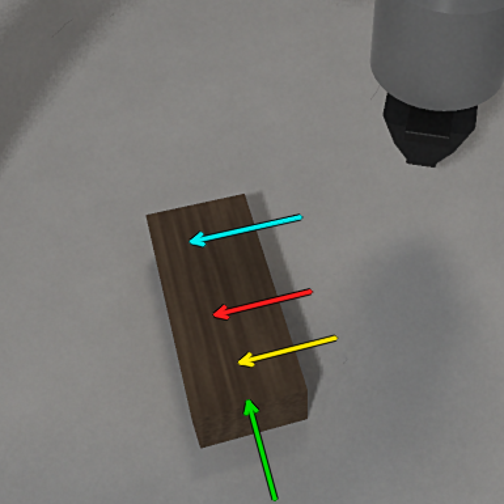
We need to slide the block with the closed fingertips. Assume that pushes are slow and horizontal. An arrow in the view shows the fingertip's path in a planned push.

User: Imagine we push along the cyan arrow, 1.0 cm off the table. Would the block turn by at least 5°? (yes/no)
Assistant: yes
